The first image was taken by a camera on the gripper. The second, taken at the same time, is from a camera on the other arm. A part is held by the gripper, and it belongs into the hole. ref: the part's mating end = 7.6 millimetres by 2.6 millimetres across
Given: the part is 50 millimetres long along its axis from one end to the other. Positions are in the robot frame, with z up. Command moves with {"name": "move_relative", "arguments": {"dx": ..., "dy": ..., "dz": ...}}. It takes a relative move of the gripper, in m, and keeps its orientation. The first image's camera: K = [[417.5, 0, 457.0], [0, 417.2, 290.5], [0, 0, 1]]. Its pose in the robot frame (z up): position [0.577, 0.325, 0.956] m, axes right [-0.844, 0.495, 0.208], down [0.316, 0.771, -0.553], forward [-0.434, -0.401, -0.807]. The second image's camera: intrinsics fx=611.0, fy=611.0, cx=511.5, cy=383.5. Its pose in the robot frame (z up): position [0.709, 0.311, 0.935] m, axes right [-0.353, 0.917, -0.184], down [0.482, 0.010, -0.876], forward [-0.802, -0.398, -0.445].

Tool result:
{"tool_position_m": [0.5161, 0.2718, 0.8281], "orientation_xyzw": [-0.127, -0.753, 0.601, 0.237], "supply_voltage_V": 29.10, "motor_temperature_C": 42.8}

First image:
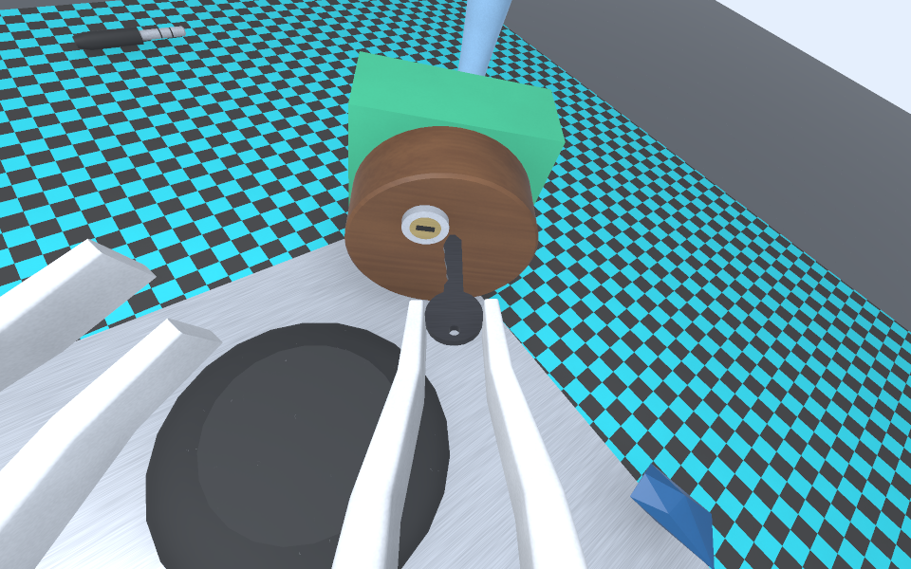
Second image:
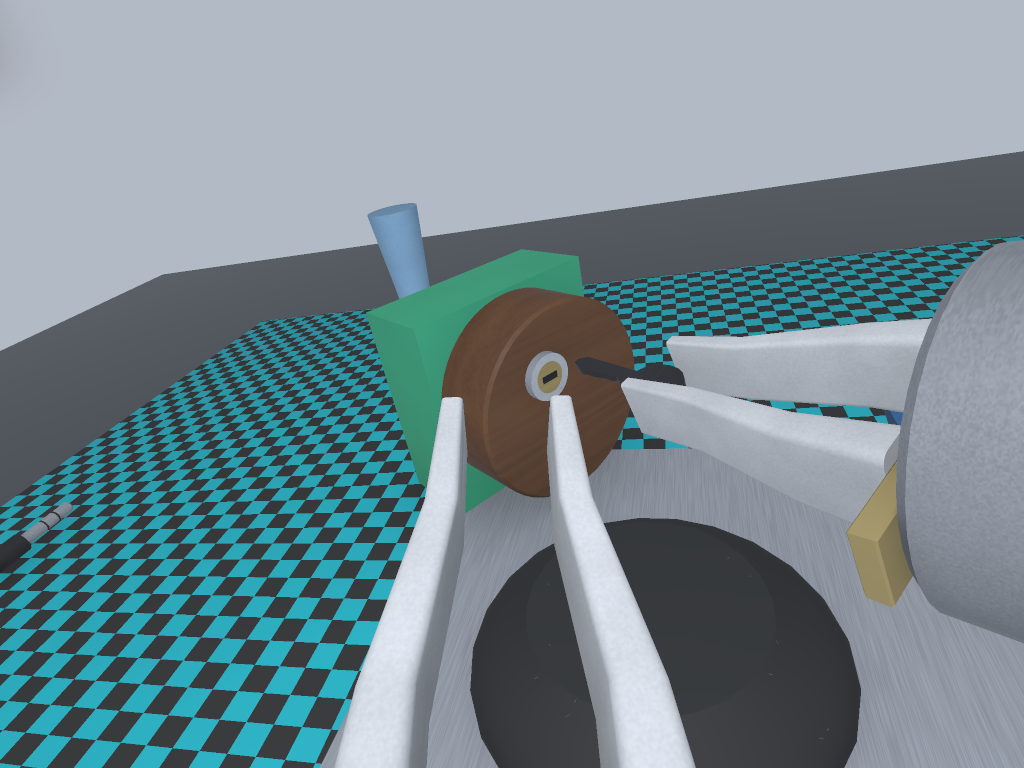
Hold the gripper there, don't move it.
{"name": "move_relative", "arguments": {"dx": 0.0000, "dy": 0.0000, "dz": 0.0000}}

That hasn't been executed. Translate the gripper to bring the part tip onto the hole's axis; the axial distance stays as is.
{"name": "move_relative", "arguments": {"dx": 0.0097, "dy": -0.0054, "dz": -0.0029}}
